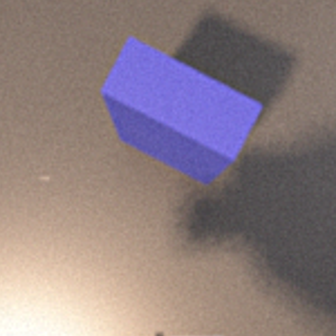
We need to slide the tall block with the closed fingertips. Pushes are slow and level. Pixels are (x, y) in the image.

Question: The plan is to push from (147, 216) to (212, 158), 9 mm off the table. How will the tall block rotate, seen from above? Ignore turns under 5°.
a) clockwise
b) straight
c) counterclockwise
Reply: c
